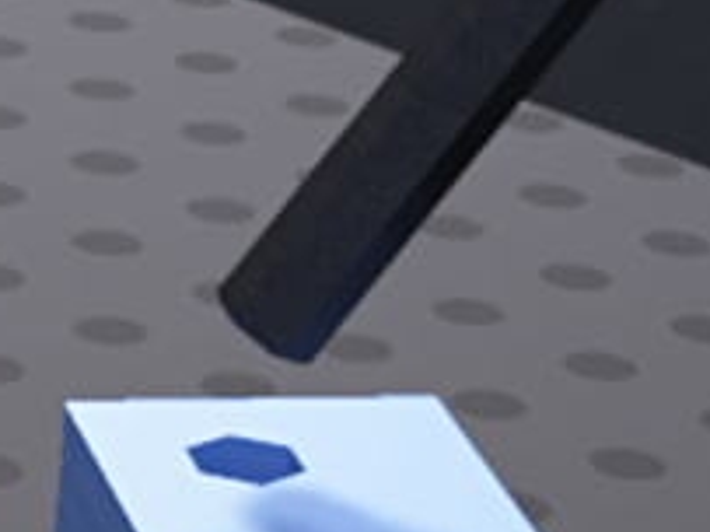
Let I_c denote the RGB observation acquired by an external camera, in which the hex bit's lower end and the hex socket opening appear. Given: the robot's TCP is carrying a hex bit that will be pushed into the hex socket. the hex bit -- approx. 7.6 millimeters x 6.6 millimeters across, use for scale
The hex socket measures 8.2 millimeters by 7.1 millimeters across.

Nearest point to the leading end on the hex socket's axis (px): (258, 333)
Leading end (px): (258, 332)
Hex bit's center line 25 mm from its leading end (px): (504, 26)
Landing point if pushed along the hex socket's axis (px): (246, 459)

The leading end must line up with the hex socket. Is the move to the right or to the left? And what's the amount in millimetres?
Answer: 0 mm
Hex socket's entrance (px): (245, 459)

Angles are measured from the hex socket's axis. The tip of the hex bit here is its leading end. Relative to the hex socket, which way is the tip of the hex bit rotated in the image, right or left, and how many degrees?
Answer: Left, 32 degrees

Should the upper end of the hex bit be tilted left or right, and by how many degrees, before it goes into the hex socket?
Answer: Left, 32 degrees

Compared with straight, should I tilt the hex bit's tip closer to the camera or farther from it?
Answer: Farther from the camera.

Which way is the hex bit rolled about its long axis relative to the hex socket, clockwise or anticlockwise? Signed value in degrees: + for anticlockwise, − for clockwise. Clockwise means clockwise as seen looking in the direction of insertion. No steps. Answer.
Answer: 3
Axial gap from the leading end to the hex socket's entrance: 9 mm
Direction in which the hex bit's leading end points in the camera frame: [-0.61, 0.77, 0.20]
